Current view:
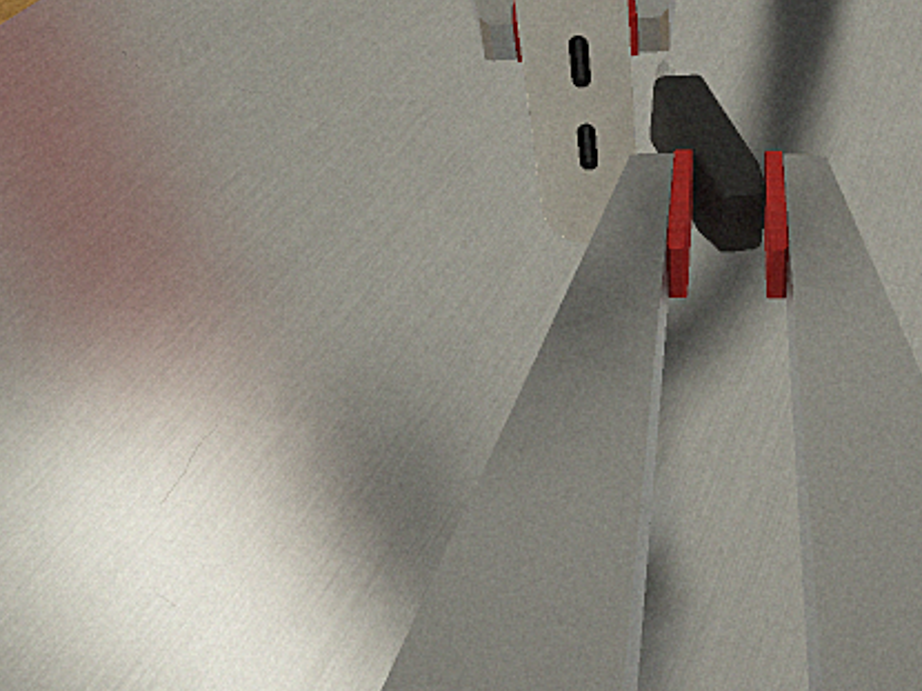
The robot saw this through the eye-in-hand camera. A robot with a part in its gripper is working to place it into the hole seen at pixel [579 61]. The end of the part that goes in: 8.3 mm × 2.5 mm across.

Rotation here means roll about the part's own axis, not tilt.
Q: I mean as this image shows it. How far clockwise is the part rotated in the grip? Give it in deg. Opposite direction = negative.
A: 6.7

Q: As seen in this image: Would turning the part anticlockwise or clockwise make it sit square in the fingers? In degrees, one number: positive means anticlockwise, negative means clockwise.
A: 6.7

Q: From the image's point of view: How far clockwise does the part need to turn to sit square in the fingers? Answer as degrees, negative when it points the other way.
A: -6.7
